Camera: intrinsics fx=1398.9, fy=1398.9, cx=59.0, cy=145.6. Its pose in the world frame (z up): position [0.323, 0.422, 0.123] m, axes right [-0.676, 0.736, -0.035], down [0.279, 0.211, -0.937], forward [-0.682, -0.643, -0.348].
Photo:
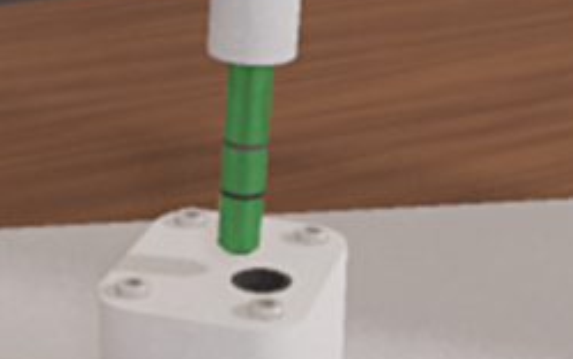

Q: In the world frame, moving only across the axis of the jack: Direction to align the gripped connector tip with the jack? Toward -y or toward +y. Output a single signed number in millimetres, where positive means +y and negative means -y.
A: 4.2
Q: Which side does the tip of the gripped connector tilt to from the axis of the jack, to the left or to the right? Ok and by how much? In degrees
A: 3 deg left
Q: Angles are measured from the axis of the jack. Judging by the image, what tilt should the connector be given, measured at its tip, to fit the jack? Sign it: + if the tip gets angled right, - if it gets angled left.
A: 3°
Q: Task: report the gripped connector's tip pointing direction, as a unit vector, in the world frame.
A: [0.04, -0.04, -1.00]
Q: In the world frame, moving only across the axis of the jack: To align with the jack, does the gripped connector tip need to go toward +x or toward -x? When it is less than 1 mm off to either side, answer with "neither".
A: neither
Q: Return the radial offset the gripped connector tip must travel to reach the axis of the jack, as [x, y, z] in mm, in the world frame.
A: [0.0, 4.2, 0.0]
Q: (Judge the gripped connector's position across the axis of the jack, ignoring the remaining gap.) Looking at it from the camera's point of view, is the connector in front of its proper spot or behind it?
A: behind
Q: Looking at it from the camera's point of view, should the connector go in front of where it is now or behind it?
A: front
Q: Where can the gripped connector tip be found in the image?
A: [238, 249]
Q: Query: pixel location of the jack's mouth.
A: [261, 280]
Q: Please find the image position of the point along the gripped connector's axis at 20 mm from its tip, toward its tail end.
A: [246, 120]
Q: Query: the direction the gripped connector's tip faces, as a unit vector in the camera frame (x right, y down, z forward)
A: [-0.02, 0.94, 0.35]
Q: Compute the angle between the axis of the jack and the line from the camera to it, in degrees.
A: 64
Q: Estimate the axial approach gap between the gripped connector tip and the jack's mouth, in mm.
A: 3.8
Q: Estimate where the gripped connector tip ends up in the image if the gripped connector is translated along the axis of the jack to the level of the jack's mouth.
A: [237, 272]
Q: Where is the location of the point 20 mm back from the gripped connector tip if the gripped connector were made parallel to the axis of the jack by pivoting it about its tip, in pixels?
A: [239, 120]
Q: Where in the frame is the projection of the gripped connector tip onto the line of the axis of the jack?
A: [261, 257]
